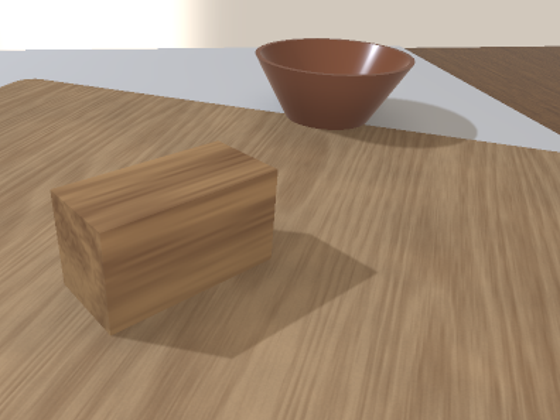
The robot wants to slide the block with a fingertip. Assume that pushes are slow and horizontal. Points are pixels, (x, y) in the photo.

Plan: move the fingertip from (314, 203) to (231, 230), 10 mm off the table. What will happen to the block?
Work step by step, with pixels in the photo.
In the photo, it goes mostly left.
The center of mass is at (170, 227). Projected to the push's height, it's at (171, 250).
The push's line passes through the center of mass.
Pushing left, through the center of mass, slides it with almost no turn.
Answer: It slides along with almost no turn.
